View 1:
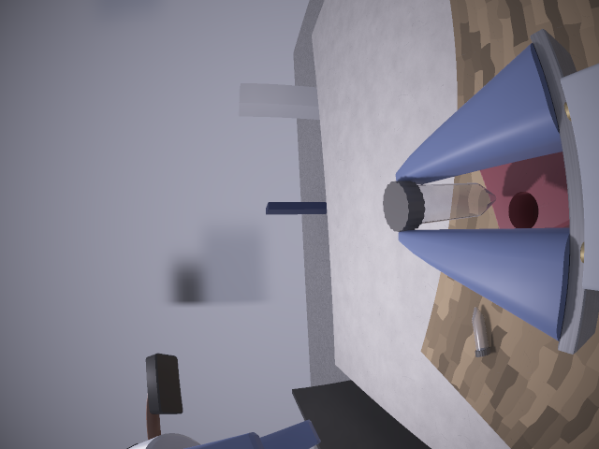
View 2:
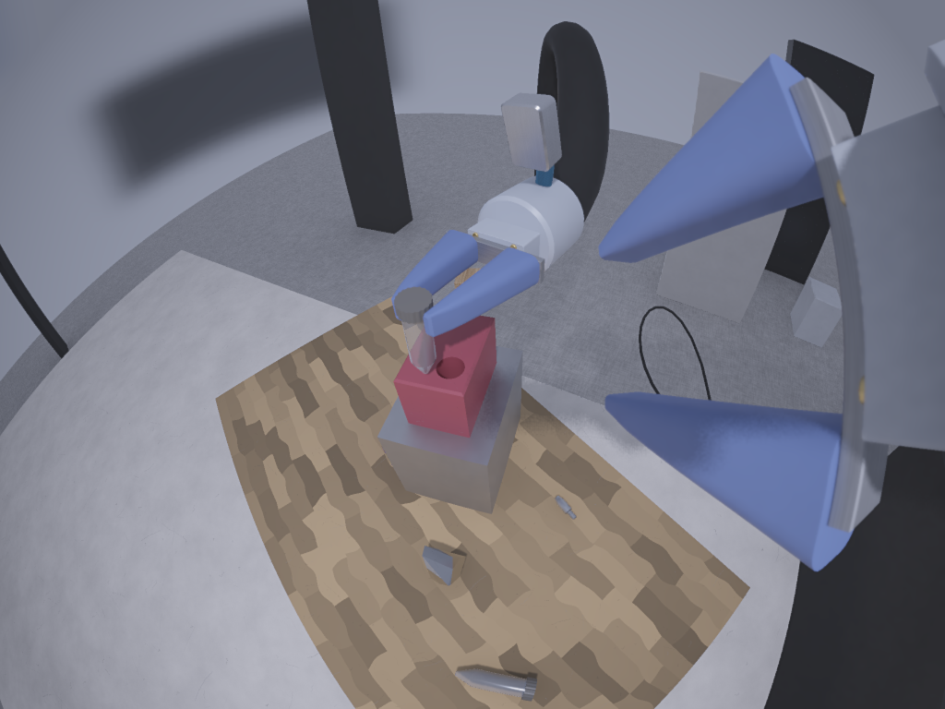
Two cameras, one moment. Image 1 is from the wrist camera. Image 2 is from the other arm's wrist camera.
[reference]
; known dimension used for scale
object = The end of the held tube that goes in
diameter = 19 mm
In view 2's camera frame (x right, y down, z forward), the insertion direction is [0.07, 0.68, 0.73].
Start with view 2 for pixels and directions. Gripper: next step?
Swing the held tube's tail end 2 degrees to the left and 4 degrees away from the viewer, pivoting on its leading end. Move the held tube 0.0189 m to the right and 0.0048 m away from the viewer. Then slide it straight in.
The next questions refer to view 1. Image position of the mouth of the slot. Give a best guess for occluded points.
(523, 211)
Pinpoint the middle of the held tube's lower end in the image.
(493, 198)
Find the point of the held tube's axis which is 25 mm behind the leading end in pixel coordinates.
(466, 200)
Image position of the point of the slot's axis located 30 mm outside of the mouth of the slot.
(493, 210)
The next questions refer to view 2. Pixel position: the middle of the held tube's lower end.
(425, 371)
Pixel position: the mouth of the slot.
(450, 367)
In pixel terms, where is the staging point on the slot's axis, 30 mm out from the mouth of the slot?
(445, 340)
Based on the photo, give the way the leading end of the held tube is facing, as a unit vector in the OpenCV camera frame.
[0.02, 0.63, 0.78]
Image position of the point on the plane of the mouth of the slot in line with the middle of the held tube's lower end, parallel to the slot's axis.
(427, 377)
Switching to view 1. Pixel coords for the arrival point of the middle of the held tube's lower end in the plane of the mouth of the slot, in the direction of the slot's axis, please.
(499, 198)
